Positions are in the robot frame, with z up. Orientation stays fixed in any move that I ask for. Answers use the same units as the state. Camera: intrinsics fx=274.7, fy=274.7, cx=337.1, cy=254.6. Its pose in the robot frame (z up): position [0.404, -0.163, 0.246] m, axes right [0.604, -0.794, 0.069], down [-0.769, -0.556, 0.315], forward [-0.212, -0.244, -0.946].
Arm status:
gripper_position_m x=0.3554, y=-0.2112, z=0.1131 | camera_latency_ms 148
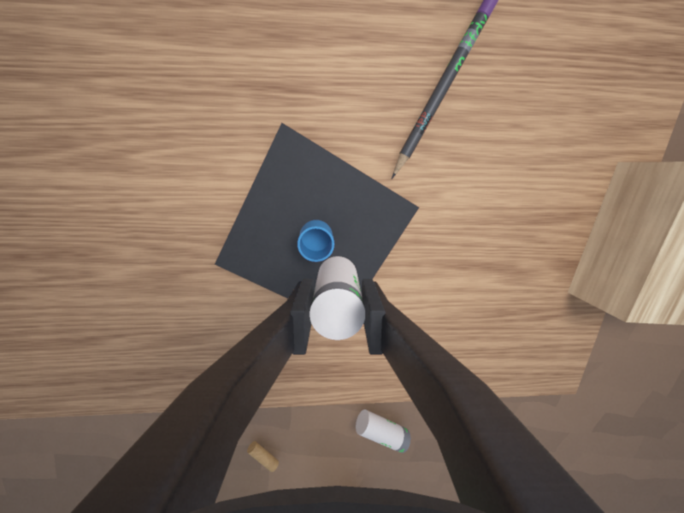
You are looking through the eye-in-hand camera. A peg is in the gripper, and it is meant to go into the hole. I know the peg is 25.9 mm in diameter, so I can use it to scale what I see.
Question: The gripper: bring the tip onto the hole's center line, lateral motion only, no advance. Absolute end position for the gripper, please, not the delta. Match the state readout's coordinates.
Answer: x=0.3547, y=-0.1935, z=0.1131
